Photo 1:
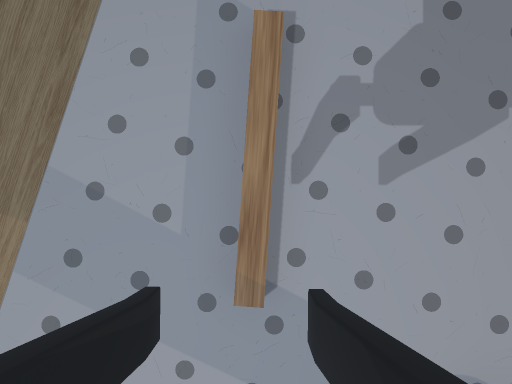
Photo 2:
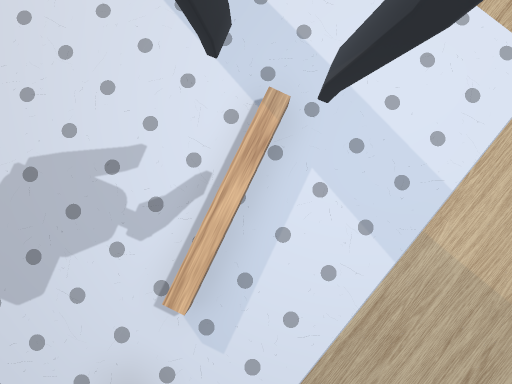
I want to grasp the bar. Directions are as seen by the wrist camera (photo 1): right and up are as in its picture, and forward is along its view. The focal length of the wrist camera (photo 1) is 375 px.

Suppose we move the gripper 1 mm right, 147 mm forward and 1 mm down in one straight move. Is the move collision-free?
Yes
